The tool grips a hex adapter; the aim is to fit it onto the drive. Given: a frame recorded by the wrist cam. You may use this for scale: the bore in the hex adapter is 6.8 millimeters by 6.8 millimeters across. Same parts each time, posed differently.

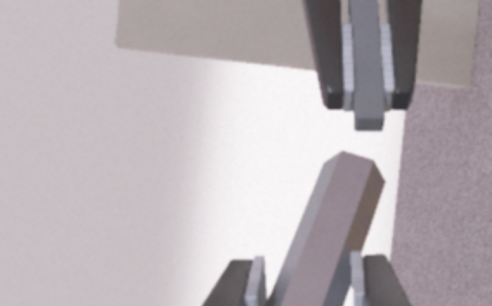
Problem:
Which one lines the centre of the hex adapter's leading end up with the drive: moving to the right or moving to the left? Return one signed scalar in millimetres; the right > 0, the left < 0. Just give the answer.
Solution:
3

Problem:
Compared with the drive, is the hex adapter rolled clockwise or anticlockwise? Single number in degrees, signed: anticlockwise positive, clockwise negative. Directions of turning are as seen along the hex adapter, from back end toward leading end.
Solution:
-3

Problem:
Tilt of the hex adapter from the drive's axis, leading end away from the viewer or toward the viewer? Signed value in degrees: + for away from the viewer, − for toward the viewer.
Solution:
9

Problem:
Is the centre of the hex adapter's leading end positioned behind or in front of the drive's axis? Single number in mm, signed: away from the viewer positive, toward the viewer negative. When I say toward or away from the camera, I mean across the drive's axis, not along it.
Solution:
-3
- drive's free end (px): (369, 125)
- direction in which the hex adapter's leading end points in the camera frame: [0.30, -0.71, 0.64]
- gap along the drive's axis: 12 mm

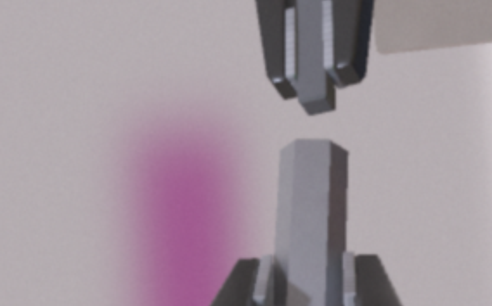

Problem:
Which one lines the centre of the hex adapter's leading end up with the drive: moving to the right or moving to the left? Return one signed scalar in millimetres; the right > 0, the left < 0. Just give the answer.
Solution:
1

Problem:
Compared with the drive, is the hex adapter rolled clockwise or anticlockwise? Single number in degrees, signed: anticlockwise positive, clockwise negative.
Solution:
-18

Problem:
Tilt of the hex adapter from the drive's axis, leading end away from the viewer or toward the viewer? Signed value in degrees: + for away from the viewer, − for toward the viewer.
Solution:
-11

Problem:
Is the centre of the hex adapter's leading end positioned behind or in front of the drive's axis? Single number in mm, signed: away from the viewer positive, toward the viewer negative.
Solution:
-4
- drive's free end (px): (317, 107)
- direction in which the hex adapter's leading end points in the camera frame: [0.03, -0.92, 0.38]
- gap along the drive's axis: 12 mm

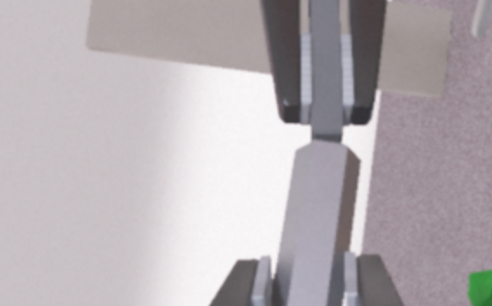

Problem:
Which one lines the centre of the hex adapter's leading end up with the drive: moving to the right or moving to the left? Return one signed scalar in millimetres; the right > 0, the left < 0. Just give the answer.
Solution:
0

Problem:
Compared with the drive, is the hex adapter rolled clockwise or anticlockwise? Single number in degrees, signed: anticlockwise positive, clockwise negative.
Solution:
-1

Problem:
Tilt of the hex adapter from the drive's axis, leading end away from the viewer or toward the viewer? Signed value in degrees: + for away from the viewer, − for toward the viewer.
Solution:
-7

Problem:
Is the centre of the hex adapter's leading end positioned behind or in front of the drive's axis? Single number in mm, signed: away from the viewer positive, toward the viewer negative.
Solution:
-2
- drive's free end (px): (327, 141)
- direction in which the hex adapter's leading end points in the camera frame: [0.13, -0.88, 0.46]
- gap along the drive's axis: 4 mm

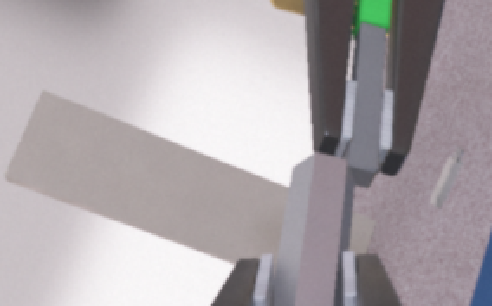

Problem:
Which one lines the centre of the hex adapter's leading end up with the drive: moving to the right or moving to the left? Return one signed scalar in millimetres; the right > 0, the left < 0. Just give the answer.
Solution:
7

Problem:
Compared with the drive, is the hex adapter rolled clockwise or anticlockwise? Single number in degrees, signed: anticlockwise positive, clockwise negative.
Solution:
0

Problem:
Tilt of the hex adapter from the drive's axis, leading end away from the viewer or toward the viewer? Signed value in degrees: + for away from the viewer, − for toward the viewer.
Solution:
0

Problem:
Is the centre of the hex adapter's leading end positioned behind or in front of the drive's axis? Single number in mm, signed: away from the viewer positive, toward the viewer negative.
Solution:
-2
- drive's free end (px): (358, 177)
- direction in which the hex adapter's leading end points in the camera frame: [0.09, -0.68, 0.73]
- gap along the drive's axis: 1 mm

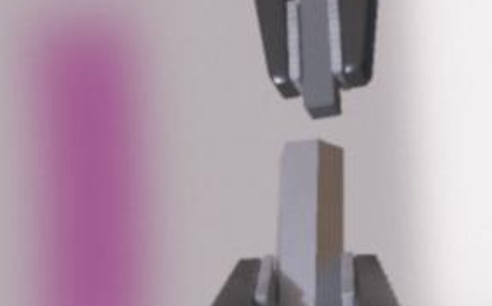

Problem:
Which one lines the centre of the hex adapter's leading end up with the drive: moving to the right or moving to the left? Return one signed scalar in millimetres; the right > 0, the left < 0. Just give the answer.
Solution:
3

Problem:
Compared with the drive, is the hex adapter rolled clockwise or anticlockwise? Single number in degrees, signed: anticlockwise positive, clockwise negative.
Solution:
5

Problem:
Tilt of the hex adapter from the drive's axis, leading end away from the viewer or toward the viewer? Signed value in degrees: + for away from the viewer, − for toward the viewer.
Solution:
-1

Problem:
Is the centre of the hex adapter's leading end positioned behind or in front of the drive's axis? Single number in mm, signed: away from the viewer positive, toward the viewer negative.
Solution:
3
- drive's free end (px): (322, 112)
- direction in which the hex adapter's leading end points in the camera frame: [0.01, -0.90, 0.44]
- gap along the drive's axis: 7 mm

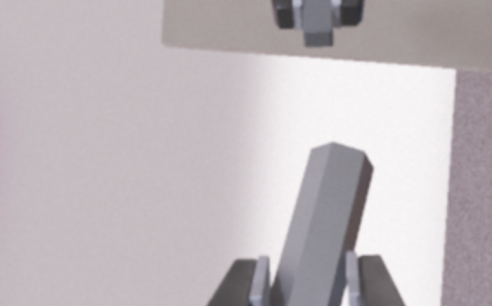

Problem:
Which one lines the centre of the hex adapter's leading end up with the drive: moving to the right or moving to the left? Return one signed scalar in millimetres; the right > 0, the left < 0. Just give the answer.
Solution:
-4

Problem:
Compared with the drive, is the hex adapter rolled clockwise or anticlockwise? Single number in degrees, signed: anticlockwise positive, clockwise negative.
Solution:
-14

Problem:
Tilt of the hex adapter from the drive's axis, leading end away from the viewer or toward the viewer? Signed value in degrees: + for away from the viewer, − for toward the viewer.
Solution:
-4

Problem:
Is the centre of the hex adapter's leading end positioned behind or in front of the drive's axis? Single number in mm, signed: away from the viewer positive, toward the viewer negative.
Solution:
-1
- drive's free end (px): (318, 39)
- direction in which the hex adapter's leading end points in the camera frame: [0.23, -0.85, 0.47]
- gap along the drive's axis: 30 mm

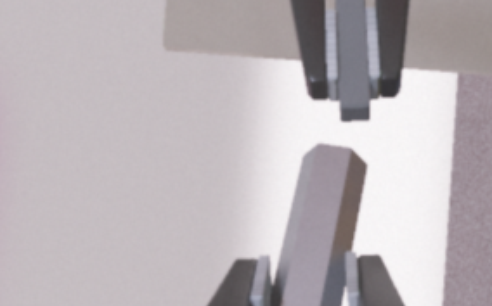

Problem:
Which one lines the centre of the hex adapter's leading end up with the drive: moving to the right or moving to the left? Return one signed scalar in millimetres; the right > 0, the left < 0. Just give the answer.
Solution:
4

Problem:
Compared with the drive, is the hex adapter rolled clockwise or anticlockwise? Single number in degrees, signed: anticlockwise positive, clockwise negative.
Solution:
0

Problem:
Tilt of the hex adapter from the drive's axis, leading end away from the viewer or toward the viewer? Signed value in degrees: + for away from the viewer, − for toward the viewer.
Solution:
-1

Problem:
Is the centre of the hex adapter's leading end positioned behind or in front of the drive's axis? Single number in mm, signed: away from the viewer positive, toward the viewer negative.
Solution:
3
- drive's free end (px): (355, 115)
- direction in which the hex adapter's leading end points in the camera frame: [0.18, -0.83, 0.53]
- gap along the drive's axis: 8 mm

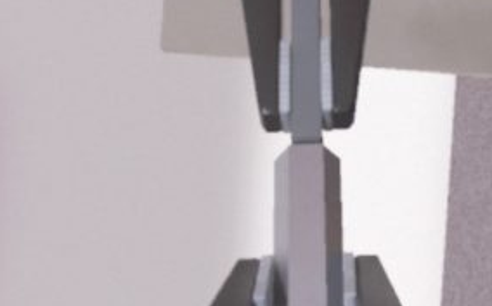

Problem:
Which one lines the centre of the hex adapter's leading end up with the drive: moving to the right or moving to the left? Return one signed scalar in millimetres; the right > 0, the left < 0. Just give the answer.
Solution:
0

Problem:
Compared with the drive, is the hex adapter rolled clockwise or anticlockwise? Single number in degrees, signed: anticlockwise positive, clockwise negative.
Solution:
0

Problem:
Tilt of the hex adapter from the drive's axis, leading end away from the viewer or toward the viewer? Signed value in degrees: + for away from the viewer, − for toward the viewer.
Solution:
0

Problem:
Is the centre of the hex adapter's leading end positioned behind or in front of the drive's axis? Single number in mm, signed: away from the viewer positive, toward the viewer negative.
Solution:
0
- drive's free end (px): (307, 147)
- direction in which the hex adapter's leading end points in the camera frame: [-0.02, -0.83, 0.56]
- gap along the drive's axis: 2 mm
